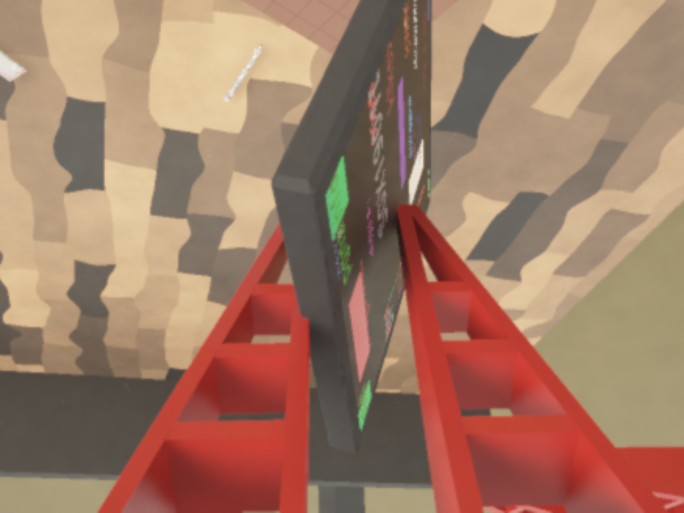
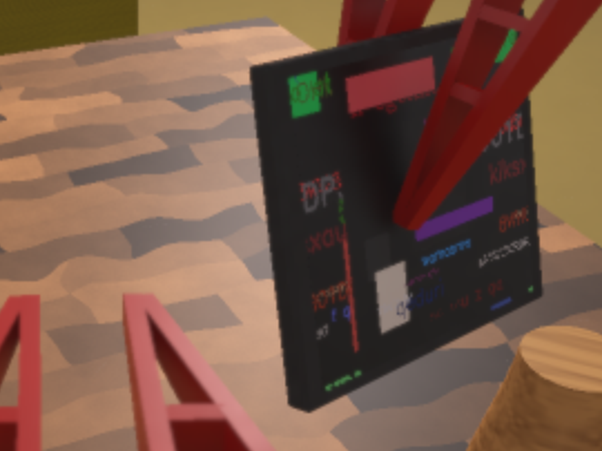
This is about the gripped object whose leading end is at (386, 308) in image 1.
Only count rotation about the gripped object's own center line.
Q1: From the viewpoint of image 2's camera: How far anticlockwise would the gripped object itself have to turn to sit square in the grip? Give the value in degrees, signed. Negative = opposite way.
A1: -18.6

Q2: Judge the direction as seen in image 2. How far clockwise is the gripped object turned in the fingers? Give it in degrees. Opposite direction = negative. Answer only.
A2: -18.6
